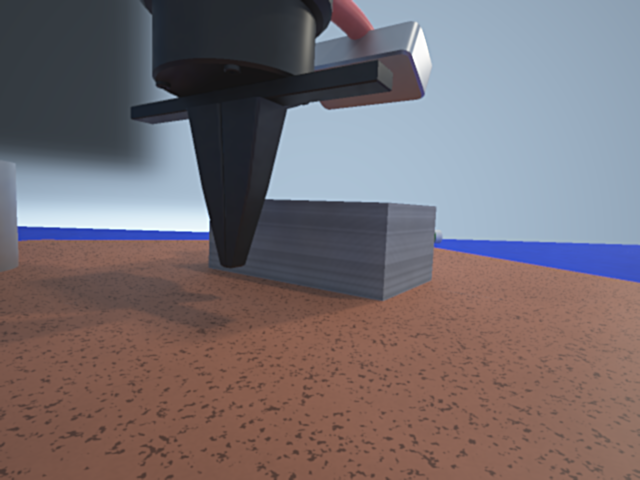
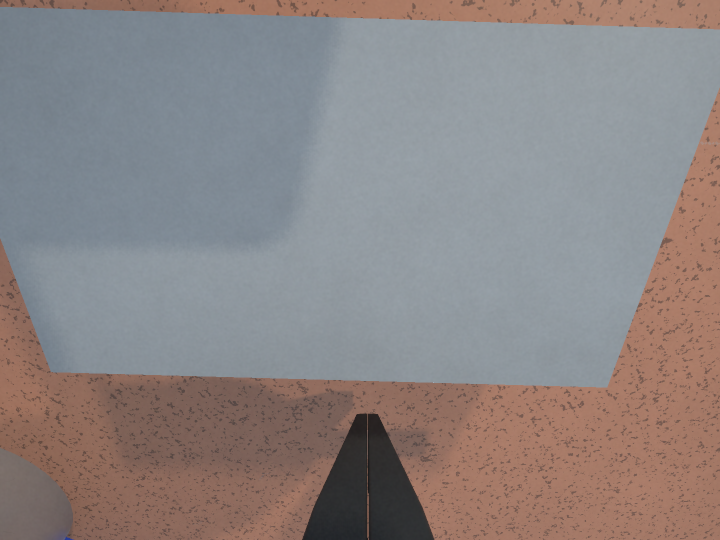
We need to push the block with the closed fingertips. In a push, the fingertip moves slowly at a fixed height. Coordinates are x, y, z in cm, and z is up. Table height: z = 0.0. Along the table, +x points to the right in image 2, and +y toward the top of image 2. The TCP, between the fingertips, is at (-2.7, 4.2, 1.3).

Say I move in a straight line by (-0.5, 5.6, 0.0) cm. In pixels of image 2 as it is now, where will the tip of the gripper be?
(348, 246)

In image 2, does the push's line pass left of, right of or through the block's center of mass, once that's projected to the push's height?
Through it

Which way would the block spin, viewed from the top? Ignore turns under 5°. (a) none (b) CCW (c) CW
a

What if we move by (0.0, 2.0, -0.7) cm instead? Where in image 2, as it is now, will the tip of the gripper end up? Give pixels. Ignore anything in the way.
(367, 349)
